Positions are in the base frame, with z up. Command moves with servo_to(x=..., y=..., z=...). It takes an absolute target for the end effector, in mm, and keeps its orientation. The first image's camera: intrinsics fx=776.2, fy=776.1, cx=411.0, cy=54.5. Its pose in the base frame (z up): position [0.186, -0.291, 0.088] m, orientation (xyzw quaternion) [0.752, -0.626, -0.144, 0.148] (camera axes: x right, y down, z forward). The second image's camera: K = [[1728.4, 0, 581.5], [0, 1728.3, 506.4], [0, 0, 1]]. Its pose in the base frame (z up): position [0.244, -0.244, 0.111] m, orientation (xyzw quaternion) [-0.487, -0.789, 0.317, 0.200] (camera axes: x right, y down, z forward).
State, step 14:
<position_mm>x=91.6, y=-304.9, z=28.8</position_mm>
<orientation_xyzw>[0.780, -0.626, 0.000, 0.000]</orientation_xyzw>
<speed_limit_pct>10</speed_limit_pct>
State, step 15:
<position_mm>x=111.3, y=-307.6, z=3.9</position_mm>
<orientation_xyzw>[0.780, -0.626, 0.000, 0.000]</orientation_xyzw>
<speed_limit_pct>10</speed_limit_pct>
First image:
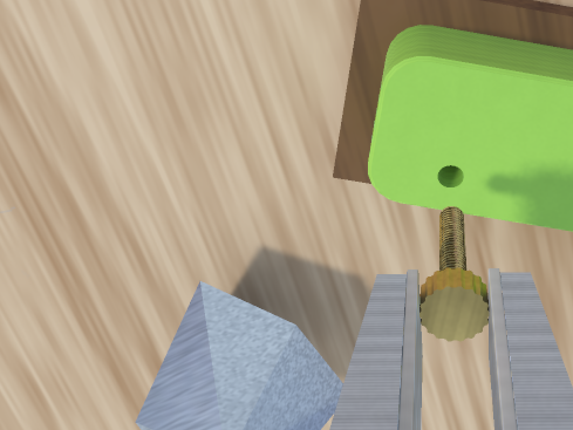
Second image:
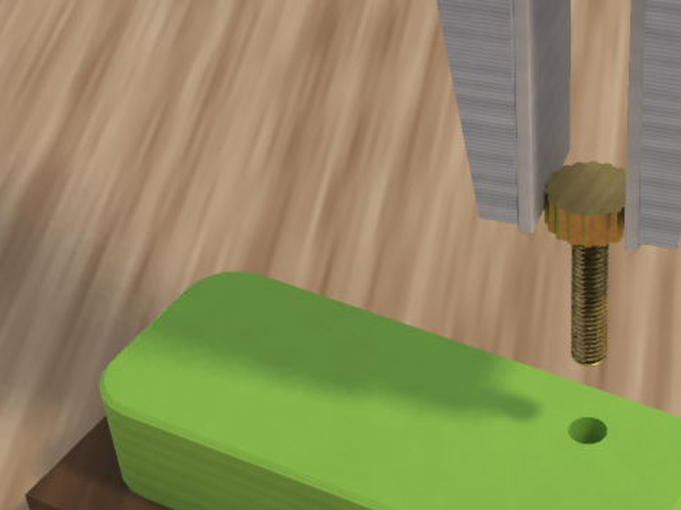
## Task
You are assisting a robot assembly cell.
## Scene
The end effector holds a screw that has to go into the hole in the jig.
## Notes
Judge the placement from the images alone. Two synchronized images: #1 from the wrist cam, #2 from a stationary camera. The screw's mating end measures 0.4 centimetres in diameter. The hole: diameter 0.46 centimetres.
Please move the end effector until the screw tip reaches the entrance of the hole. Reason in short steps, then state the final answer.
Now at x=111.3, y=-307.6, z=3.9
Move by x=0.0, y=0.0, z=-11.4
x: 111.3 + 0.0 = 111.3
y: -307.6 + 0.0 = -307.6
z: 3.9 - 11.4 = -7.5
Answer: servo_to(x=111.3, y=-307.6, z=-7.5)
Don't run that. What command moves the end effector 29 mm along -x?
servo_to(x=82.3, y=-307.6, z=3.9)
